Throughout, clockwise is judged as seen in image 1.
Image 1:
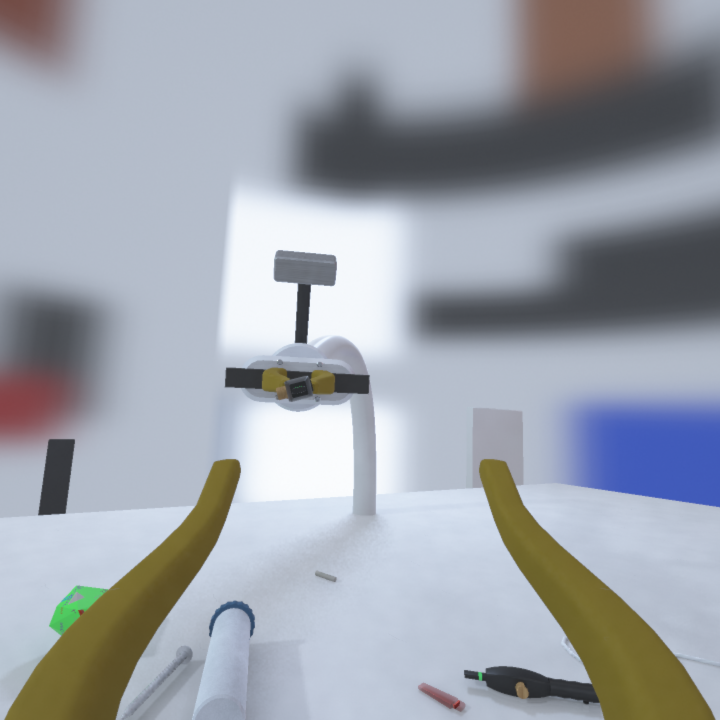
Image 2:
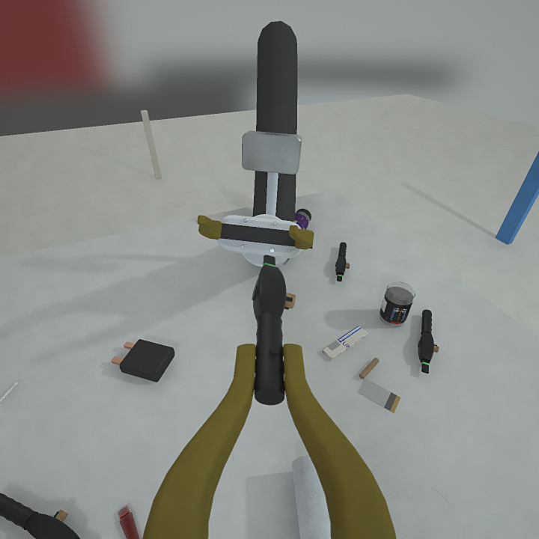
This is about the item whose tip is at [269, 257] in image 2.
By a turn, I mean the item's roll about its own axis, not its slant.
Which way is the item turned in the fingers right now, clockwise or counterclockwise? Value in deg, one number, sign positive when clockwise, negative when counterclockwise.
-17
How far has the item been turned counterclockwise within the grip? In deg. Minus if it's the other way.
17
